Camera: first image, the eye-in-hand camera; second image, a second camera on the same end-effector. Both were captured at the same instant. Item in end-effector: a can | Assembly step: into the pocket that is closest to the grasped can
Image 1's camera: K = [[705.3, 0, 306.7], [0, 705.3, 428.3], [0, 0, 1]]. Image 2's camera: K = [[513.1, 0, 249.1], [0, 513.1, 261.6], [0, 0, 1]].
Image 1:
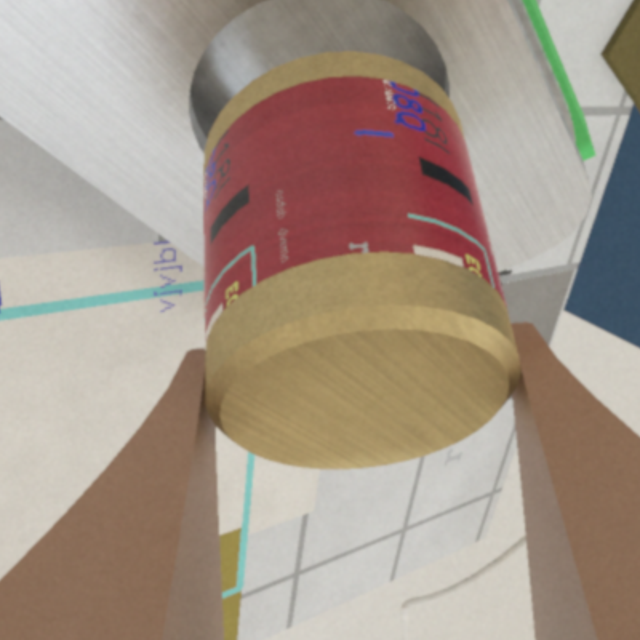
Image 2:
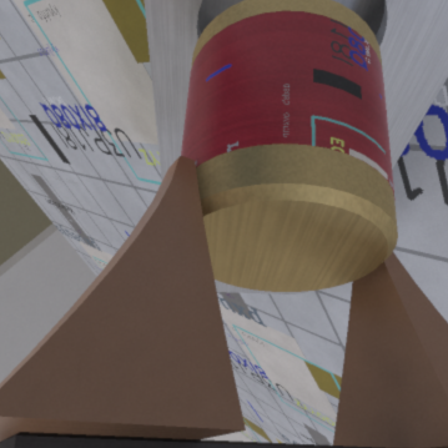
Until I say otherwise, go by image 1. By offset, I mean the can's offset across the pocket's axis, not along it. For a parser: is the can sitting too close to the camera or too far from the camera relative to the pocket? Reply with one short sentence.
It is too close to the camera.
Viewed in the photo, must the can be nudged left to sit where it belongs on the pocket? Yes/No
Yes
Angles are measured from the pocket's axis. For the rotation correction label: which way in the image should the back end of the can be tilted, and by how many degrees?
Left, 2°
